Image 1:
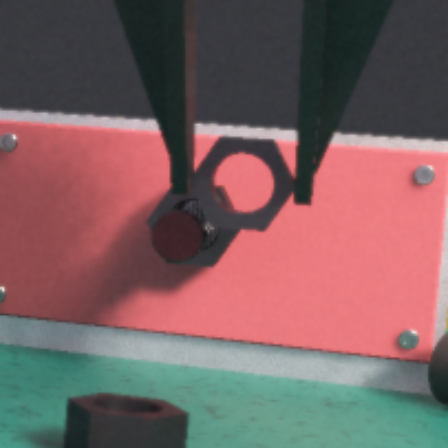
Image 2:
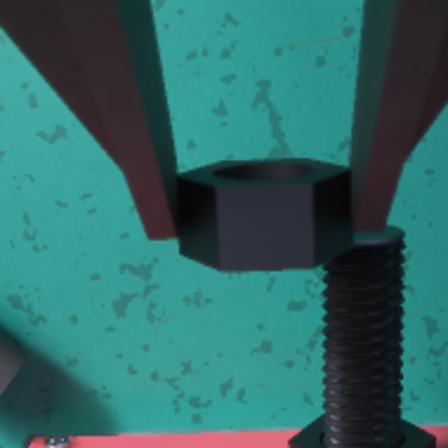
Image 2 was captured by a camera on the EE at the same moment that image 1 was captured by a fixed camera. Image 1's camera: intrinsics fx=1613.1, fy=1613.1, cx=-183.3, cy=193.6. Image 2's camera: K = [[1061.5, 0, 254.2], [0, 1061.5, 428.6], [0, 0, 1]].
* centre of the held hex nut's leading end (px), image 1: (245, 181)
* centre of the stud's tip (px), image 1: (177, 236)
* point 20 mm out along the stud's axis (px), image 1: (165, 244)
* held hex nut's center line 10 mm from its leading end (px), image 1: (241, 184)
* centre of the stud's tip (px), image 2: (363, 231)
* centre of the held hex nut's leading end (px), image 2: (266, 252)
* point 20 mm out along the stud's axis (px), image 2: (365, 80)
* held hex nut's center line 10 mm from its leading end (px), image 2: (263, 172)
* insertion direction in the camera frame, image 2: [0.03, 0.92, 0.39]
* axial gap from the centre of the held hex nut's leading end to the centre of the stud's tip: 0.6 mm
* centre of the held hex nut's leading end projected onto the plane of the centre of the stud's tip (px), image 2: (266, 257)
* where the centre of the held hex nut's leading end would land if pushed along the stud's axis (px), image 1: (245, 181)

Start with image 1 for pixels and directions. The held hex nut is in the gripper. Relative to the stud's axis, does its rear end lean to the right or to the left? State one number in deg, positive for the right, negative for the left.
0

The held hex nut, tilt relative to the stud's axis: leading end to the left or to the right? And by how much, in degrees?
0°

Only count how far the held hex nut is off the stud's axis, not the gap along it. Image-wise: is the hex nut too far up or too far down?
Too far up

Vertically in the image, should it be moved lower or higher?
Lower
